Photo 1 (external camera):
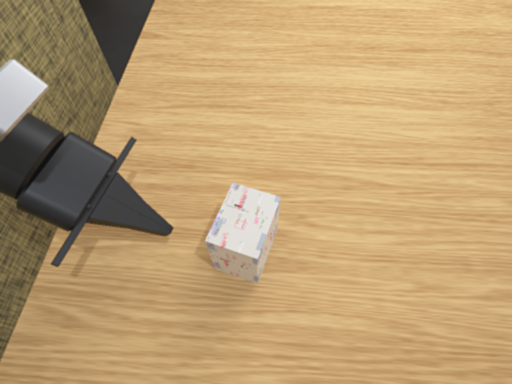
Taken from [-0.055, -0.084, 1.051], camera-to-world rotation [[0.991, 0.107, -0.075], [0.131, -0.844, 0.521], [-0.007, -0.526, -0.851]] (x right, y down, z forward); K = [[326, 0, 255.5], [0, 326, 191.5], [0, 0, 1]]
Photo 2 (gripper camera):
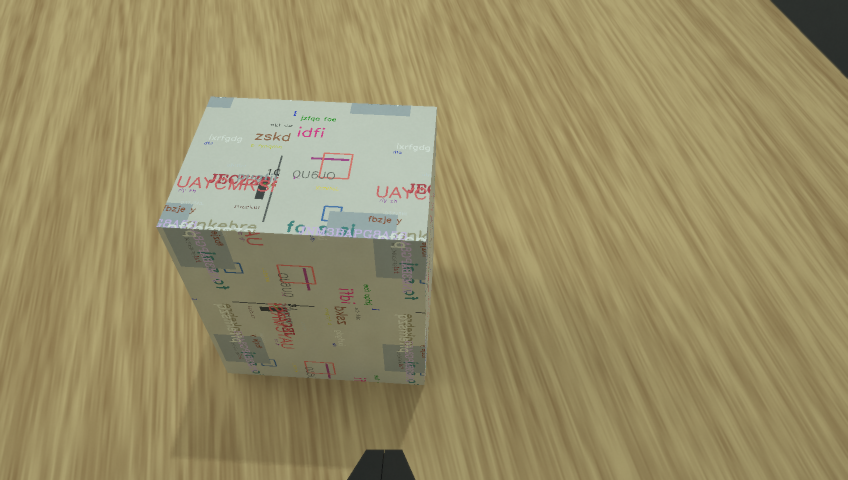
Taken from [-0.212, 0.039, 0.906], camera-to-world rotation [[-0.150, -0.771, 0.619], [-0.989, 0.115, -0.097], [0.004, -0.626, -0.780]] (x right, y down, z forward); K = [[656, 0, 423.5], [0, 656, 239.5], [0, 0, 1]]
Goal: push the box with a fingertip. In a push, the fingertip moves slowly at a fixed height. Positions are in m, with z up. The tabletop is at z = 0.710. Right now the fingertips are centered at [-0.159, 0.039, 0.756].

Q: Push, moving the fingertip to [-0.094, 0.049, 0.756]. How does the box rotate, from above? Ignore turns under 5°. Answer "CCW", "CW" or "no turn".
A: no turn

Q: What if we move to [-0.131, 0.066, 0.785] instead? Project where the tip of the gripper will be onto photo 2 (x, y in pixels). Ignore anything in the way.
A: [242, 314]

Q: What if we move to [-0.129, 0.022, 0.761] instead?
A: [437, 338]

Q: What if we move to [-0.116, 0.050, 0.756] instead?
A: [324, 318]
